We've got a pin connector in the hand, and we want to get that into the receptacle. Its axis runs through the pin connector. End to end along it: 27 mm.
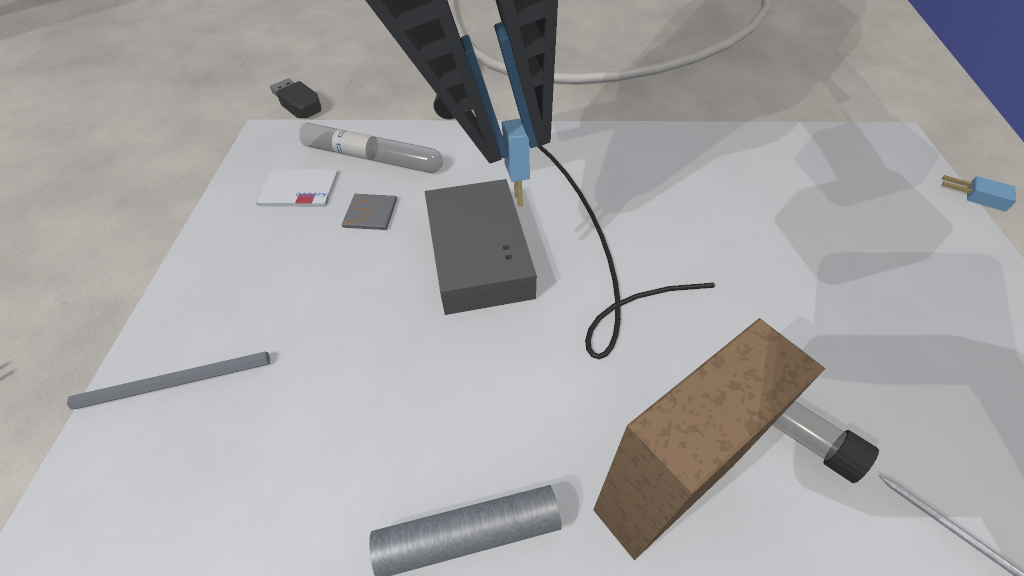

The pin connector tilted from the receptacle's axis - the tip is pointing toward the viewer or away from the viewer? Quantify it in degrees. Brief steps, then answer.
If it were straight, the pin connector would be seen about 48° from end-on
It's seen about 55° from end-on
Its back end leans 55 - 48 = 7° away from the viewer, so its tip points toward the viewer
=> Toward, 7°
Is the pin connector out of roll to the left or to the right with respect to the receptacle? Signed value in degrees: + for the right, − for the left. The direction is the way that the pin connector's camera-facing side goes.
0
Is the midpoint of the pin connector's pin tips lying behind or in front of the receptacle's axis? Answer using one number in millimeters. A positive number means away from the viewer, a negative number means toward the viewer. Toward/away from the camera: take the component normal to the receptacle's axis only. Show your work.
Tip at (518, 200), receptacle at (507, 251)
Gap along the axis ≈ 27.8 mm
Pushed straight in, it lands at (519, 255)
Its miss has a component of 4.3 px toward the viewer
Scale that way ≈ 1.94 px/mm
Offset = 4.3 / 1.94 = 2.2 mm
=> -2.2
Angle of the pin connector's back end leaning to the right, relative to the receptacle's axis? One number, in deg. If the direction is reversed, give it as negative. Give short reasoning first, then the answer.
Tip at (518, 200)
20 mm back along its center line: (515, 147)
If it were straight, that would be at (518, 152)
The difference has a component of 2.6 px to the left
At about 3.23 px/mm, that's 2.6 / 3.23 = 0.8 mm
Its back end leans asin(0.8 / 20) = 2° that way, so its tip points to the right
=> -2
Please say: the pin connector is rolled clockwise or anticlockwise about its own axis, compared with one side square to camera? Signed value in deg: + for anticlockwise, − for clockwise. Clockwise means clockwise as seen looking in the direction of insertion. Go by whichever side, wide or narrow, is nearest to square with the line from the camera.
10
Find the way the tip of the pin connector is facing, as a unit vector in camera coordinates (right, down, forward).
[0.06, 0.71, 0.70]
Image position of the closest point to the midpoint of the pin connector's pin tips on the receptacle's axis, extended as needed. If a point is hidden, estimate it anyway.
(505, 196)
